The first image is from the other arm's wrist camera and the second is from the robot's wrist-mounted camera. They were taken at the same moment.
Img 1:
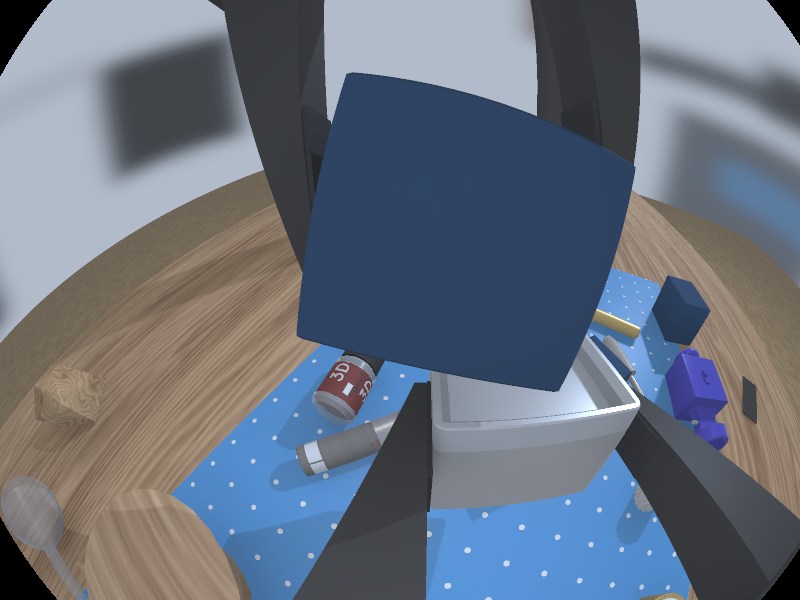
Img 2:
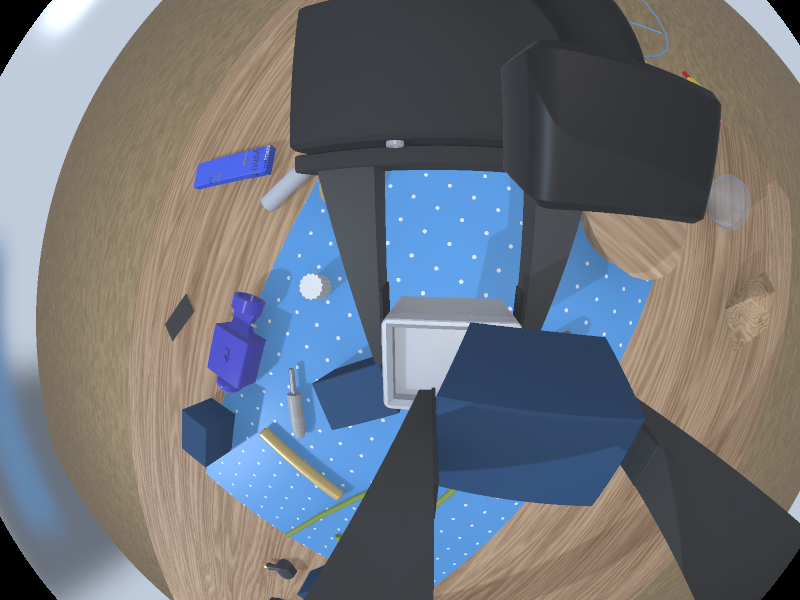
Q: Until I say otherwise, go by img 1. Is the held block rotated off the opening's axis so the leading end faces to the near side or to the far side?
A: near side
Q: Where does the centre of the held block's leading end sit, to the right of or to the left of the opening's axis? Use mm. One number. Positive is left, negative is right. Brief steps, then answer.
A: Leading end at (432, 331), opening at (531, 367)
Gap along the axis ≈ 14.2 mm
Pushed straight in, it lands at (430, 389)
Its miss has a component of 96.0 px left
Scale that way ≈ 4.48 px/mm
Offset = 96.0 / 4.48 = 21.4 mm
Answer: 21.4
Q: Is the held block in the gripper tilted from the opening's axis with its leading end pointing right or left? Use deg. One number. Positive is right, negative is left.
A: -11
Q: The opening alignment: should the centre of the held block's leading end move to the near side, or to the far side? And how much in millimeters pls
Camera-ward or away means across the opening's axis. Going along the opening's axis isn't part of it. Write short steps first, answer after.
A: Img 1: leading end at (432, 331), opening at (531, 367)
Img 2: leading end at (531, 372), opening at (449, 370)
Let g be the gap along the axis, d the offset away from img 1's camera, and s the offset to the right in img 1
s ≈ -21.4 mm
In img 1 it looks 1.8 mm out along the axis: 0.82 g + 0.56 d + 0.1 s = 1.8
In img 2 it looks 1.4 mm out along the axis: 0.45 g + 0.84 d - 0.3 s = 1.4
Solving: g = 14.0 mm, d = -13.5 mm
Answer: 13.5 mm to the far side
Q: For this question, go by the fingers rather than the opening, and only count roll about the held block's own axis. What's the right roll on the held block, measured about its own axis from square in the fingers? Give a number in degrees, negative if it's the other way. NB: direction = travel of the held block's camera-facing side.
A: 1
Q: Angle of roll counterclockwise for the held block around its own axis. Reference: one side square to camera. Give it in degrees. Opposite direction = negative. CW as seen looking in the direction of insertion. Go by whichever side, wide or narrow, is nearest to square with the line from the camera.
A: 8
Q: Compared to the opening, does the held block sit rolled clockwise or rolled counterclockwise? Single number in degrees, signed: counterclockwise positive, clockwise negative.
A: 0
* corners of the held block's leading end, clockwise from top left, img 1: (346, 286), (509, 324), (553, 391), (300, 338)
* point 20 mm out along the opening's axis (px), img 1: (548, 288)
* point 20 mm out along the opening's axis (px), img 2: (449, 401)
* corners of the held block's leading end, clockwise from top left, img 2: (472, 323), (603, 337), (579, 412), (465, 398)
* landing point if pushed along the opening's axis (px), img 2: (520, 353)
